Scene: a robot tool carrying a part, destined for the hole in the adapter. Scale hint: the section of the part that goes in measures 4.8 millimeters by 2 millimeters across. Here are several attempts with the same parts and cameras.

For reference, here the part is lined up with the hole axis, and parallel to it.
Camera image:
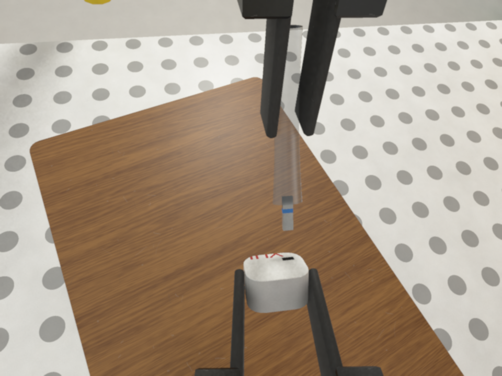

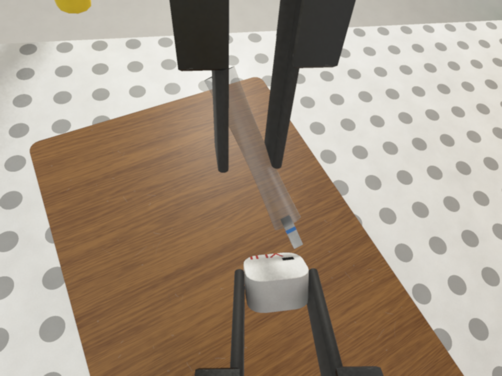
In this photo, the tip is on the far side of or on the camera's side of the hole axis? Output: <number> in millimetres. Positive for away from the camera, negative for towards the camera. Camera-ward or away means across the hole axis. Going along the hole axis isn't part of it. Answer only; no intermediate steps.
3.0
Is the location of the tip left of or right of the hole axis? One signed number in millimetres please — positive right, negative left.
4.9
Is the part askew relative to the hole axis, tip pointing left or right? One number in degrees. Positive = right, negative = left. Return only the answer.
22
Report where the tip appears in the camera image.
[298, 245]
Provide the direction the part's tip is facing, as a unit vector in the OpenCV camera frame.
[0.42, 0.87, 0.28]

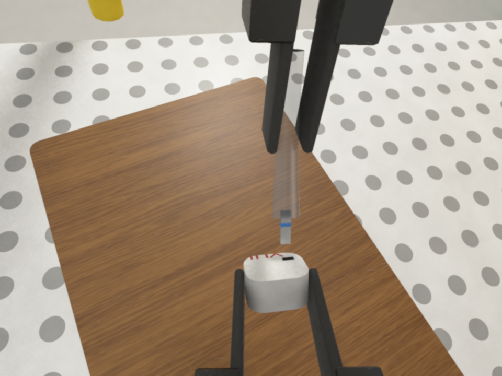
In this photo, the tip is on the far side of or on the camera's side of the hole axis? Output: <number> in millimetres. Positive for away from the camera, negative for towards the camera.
1.0
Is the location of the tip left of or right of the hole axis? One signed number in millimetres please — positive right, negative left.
-1.3
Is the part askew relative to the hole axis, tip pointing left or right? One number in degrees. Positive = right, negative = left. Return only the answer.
-2
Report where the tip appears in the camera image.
[285, 243]
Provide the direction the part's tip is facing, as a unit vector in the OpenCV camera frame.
[0.01, 0.98, 0.22]

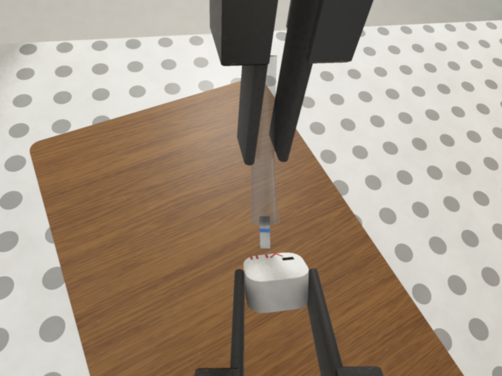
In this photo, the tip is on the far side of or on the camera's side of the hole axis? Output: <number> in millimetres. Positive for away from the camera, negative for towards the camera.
2.7
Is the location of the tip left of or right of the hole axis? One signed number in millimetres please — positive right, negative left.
-10.9
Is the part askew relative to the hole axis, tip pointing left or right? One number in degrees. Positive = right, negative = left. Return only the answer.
0
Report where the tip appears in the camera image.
[265, 247]
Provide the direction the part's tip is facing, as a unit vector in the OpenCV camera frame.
[0.04, 0.95, 0.32]

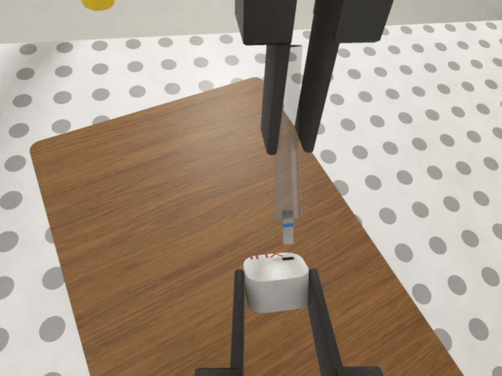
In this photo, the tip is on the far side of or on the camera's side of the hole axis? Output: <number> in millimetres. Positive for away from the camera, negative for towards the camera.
0.0
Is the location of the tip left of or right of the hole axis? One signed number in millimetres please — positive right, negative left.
0.1
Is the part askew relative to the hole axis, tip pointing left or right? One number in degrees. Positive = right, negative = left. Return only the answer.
0
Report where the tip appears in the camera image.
[288, 243]
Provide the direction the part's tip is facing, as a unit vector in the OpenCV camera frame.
[0.04, 0.96, 0.27]

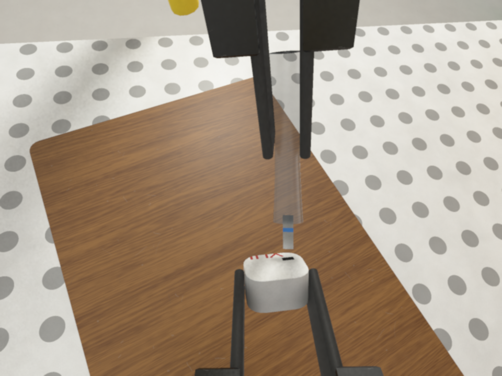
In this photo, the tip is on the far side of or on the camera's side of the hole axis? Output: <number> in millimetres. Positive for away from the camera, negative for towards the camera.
-1.1
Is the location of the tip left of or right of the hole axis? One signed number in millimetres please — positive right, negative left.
0.2
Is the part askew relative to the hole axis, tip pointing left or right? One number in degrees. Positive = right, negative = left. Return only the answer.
0
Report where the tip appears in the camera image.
[288, 248]
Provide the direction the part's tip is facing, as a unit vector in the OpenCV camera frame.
[0.04, 0.97, 0.24]

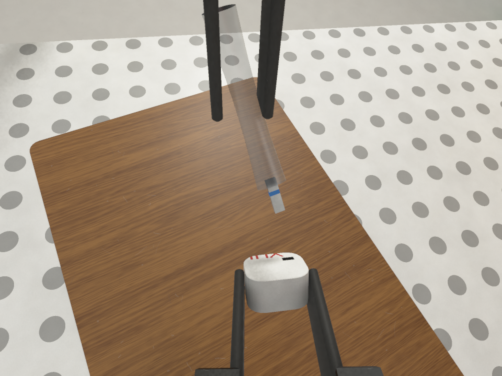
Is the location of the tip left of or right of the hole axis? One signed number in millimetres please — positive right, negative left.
-3.6
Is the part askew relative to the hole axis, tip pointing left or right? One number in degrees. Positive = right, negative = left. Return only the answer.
15
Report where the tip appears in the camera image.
[279, 211]
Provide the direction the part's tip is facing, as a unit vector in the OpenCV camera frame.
[0.30, 0.91, 0.29]

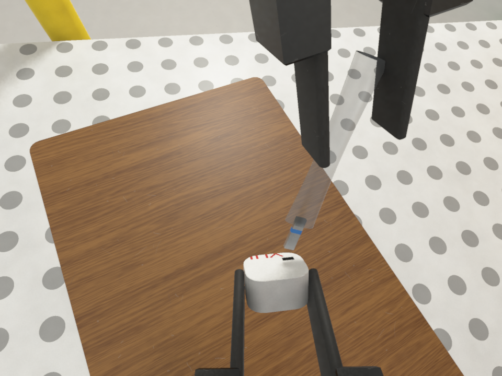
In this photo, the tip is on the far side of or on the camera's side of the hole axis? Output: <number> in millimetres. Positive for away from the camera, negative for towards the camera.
-3.6
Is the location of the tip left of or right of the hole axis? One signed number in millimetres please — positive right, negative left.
0.3
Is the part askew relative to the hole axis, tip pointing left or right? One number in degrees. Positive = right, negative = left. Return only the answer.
-21
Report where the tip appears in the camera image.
[288, 248]
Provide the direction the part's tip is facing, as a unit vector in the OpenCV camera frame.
[-0.32, 0.89, 0.33]
